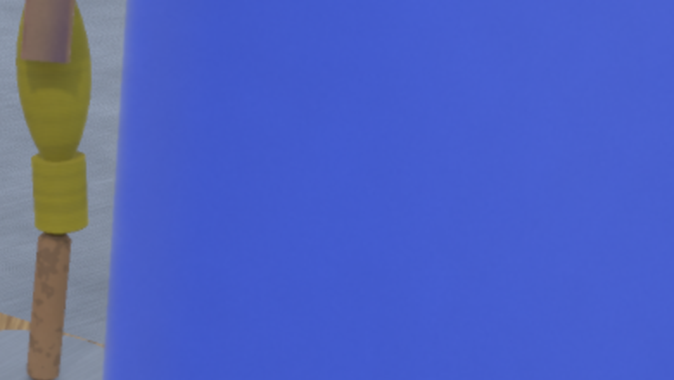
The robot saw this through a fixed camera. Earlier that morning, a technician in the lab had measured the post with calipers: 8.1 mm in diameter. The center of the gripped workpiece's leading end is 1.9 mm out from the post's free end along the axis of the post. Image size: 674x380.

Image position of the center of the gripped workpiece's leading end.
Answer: [61, 225]
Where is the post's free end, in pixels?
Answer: [55, 233]
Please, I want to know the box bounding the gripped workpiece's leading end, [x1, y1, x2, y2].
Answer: [35, 216, 88, 234]
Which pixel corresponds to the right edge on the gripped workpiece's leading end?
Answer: [88, 224]
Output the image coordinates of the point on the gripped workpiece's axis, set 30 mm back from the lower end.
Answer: [55, 103]
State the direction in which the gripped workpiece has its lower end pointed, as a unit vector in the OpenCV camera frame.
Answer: [0.06, 0.93, 0.37]
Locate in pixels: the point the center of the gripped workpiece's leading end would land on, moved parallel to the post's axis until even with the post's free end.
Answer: [61, 232]
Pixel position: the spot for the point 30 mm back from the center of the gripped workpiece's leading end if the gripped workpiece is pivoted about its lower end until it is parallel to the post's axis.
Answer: [72, 103]
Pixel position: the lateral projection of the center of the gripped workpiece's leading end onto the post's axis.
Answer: [55, 225]
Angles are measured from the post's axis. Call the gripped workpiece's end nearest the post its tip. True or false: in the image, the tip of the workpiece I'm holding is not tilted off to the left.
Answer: True
